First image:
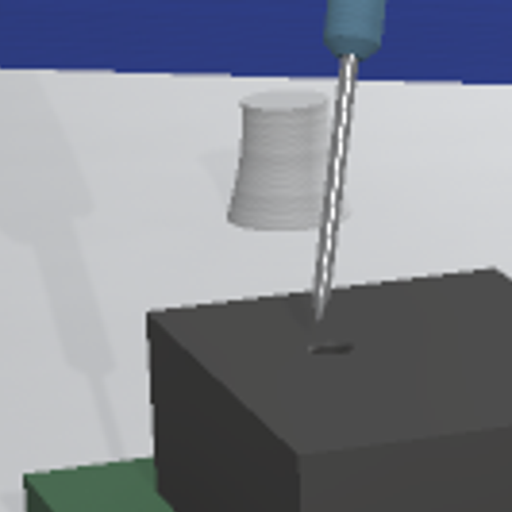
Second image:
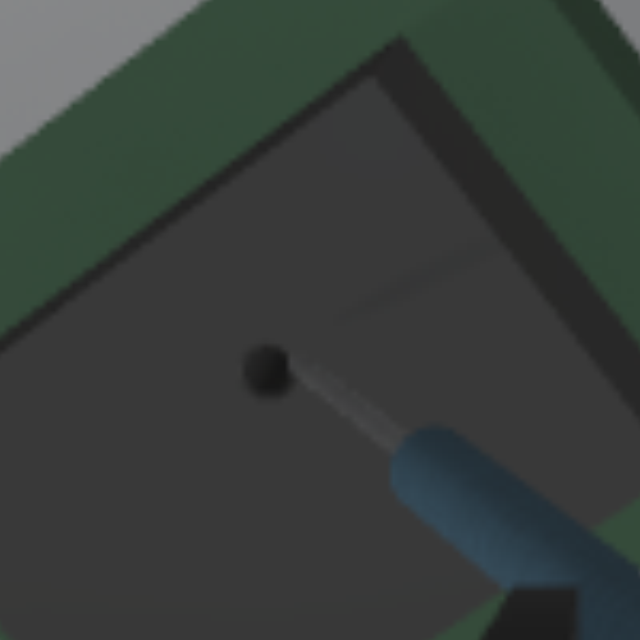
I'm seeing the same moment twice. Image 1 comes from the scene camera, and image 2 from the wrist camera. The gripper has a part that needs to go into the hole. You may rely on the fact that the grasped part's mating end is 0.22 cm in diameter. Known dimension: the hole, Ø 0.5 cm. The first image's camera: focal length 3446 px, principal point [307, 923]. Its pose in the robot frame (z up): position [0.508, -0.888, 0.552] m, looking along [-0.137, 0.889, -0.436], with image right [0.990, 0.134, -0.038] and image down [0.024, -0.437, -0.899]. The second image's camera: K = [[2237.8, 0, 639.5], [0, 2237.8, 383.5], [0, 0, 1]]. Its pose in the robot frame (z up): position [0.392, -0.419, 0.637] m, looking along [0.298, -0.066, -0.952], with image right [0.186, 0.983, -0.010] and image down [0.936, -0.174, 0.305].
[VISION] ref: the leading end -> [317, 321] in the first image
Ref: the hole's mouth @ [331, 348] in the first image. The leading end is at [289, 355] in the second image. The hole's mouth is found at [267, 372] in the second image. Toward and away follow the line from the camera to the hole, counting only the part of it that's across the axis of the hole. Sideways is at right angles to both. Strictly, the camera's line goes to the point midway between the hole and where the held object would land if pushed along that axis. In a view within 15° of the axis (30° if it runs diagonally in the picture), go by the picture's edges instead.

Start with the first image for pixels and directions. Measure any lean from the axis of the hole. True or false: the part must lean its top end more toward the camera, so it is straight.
True
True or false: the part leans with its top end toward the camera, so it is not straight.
False
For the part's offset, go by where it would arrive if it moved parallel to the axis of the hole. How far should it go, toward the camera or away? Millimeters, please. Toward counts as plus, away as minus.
+3.3 mm
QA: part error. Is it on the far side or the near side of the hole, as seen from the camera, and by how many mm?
Far side, 3.3 mm
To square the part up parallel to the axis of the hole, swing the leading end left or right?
Right
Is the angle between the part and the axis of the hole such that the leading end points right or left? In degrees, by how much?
Left, 9°
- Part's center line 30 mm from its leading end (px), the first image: [346, 87]
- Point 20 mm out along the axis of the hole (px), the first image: [325, 190]
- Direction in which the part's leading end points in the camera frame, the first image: [-0.12, 0.99, -0.02]
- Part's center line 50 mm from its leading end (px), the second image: [502, 525]
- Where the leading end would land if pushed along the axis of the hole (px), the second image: [293, 347]
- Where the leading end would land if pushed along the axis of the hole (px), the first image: [318, 341]
